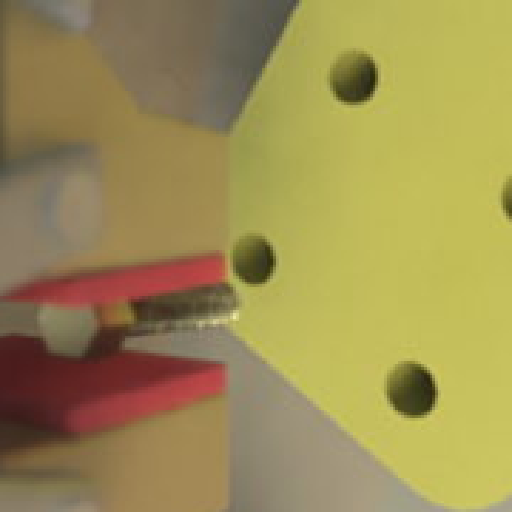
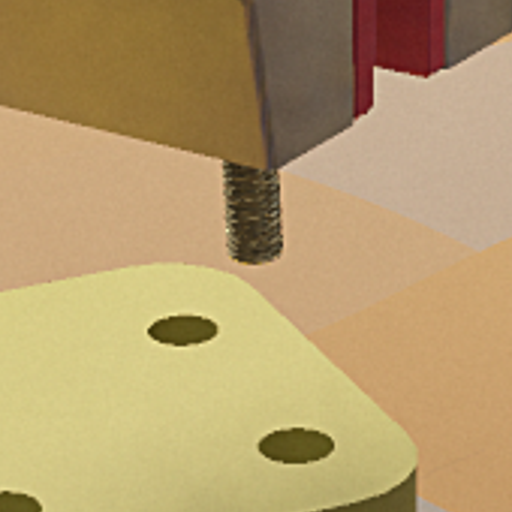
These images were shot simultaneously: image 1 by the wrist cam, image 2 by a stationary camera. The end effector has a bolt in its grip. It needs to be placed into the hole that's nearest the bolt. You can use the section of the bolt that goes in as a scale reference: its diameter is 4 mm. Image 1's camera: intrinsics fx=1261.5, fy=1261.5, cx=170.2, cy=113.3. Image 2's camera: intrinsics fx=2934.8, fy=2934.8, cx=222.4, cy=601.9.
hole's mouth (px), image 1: (253, 259)
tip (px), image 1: (223, 302)
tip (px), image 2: (255, 253)
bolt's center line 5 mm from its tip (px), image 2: (251, 186)
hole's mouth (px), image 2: (296, 445)
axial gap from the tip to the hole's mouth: 12 mm
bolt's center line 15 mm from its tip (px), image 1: (120, 313)
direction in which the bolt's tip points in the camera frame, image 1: [0.59, 0.06, 0.80]
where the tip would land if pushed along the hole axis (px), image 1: (293, 287)
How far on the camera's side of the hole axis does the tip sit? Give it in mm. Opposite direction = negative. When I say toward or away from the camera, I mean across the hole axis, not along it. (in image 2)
-5
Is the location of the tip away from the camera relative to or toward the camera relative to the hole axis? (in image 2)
away
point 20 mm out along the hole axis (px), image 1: (131, 280)
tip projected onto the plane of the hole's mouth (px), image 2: (258, 415)
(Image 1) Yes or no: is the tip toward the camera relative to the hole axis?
yes
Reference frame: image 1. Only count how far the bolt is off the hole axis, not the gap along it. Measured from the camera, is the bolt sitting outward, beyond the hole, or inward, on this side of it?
Inward
